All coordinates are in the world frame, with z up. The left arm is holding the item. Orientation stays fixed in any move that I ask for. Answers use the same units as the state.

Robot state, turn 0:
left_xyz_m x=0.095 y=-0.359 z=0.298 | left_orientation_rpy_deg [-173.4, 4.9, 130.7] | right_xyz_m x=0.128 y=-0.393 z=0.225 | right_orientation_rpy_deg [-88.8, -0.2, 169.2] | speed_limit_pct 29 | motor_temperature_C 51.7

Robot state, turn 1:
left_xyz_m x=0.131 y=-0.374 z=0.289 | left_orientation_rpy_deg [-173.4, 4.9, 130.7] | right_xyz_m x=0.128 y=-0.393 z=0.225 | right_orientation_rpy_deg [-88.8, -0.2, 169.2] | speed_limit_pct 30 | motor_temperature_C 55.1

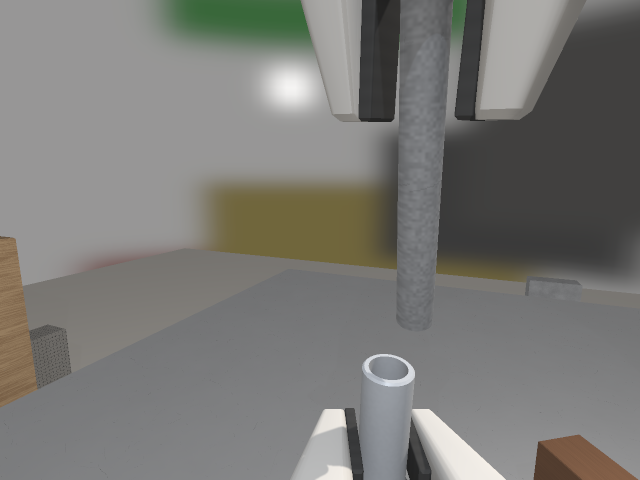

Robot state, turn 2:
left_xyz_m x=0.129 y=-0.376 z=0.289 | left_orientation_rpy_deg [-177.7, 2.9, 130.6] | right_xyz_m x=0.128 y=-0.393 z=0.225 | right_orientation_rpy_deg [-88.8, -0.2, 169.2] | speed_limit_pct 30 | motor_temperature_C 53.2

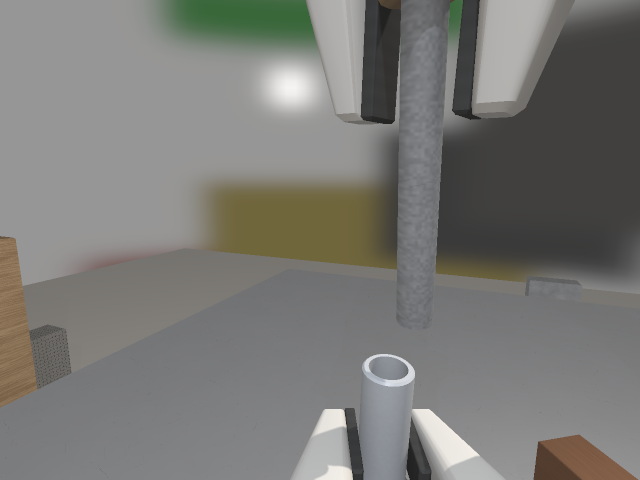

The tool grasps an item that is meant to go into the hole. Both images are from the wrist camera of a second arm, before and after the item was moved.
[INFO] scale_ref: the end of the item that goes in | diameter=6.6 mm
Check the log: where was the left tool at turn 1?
x=0.131 y=-0.374 z=0.289
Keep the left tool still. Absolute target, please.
x=0.129 y=-0.376 z=0.289
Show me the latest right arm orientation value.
[-88.8, -0.2, 169.2]
